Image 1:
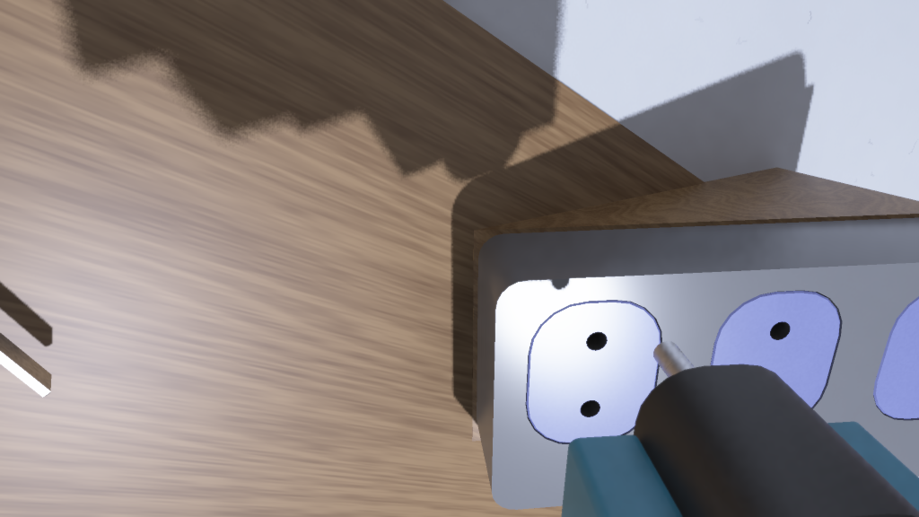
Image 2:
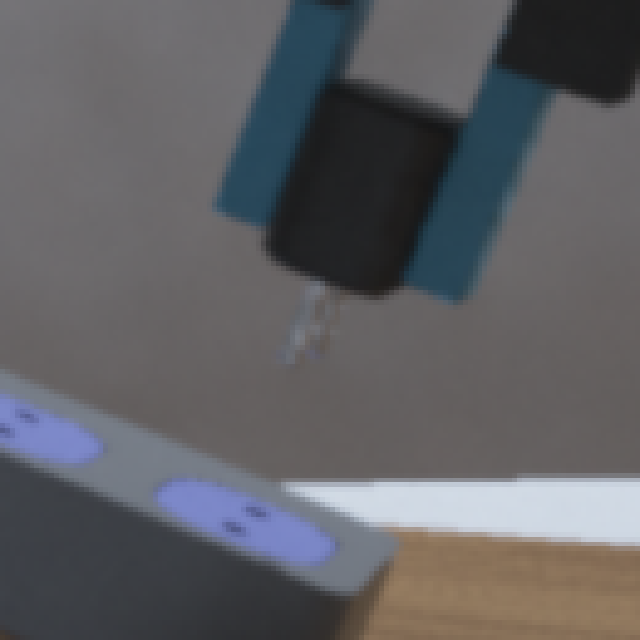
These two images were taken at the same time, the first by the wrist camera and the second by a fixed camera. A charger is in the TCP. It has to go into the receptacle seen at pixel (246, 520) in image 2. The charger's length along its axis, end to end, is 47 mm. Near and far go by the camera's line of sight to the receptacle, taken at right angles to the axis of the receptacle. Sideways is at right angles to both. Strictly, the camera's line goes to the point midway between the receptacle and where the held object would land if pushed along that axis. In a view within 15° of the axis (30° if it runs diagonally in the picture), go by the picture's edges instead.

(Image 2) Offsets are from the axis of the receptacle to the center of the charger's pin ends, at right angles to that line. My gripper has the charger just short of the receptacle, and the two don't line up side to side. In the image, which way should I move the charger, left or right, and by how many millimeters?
Right, 1.8 mm

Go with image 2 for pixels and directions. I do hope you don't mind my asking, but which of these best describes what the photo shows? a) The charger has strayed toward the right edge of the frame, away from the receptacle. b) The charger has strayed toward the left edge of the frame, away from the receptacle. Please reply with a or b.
b

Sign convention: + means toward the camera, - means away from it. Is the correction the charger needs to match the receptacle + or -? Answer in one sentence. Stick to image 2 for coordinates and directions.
The correction is -.

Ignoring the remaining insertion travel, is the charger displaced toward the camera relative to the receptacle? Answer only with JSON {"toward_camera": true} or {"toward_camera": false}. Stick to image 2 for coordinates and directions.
{"toward_camera": true}
